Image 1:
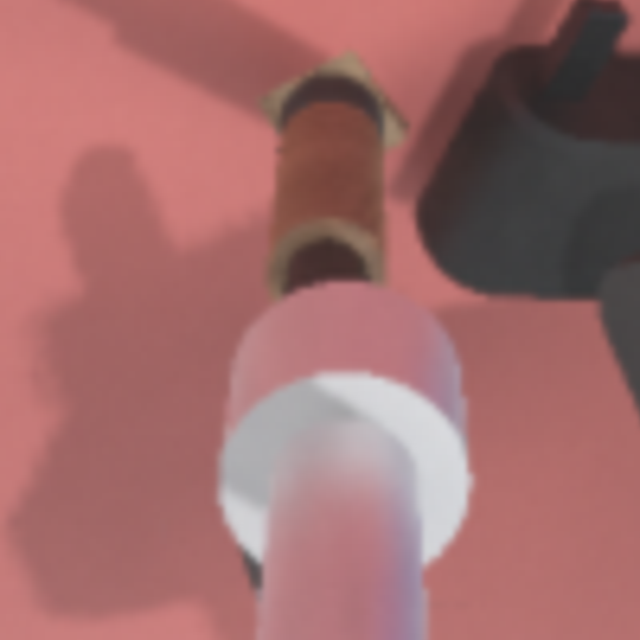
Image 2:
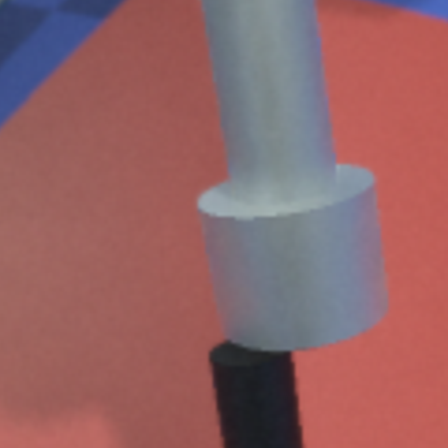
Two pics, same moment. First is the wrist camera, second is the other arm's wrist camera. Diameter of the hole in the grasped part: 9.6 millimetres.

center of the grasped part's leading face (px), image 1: (346, 383)
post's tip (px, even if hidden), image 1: (321, 472)
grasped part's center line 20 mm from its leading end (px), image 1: (343, 523)
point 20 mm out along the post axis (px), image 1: (317, 605)
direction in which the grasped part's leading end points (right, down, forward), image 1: [-0.01, -0.30, 0.95]
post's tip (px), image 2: (250, 349)
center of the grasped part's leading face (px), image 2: (304, 316)
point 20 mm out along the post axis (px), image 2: (227, 163)
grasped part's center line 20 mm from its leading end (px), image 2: (278, 141)
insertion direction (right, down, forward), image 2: [0.08, 0.89, 0.45]
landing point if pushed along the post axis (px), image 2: (305, 322)
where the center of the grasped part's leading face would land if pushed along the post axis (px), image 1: (346, 378)
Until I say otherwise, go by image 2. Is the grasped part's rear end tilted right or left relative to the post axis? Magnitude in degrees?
2° left
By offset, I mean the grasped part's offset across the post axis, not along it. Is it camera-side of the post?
No.
